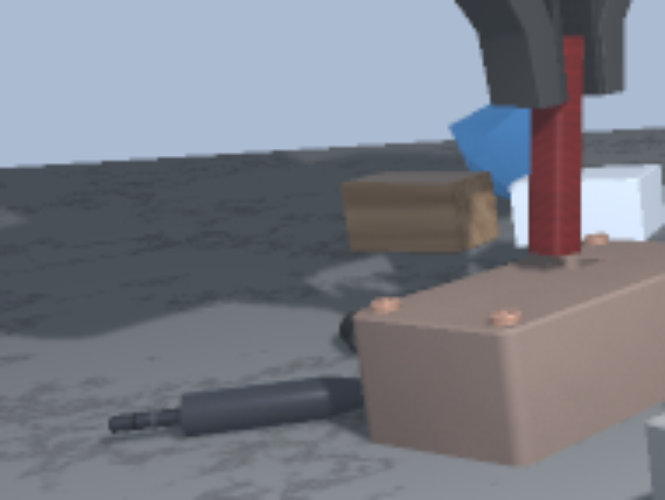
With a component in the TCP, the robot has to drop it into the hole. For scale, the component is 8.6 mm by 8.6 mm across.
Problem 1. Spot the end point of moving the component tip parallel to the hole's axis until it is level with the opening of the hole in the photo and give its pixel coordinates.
(556, 268)

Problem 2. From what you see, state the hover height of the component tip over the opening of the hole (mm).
4

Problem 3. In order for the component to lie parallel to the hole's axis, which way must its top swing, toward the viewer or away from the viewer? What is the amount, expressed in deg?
3.2° toward

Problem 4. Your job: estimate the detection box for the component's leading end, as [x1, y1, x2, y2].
[525, 248, 583, 256]

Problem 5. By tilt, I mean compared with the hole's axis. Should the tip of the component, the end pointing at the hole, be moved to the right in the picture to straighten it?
Yes

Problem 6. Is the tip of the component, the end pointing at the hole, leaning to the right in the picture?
No

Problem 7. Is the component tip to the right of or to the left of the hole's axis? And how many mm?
4 mm left

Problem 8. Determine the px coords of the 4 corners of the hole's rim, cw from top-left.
(542, 266), (573, 256), (607, 258), (577, 268)

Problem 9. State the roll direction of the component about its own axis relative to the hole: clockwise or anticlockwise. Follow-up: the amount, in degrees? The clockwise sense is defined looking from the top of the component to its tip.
Unclear from this view: somewhere between 18.0° clockwise and 22.0° anticlockwise. I'd look again from closer, or from another side.

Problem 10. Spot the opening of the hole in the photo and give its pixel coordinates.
(575, 262)

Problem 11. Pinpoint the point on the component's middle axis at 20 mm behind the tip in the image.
(555, 160)

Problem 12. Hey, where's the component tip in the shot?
(554, 252)

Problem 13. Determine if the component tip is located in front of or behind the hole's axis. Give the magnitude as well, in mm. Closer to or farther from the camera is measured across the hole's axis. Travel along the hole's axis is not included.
Unclear from this view: probably between 9 mm in front and 7 mm behind. I'd look again from closer, or from another side.
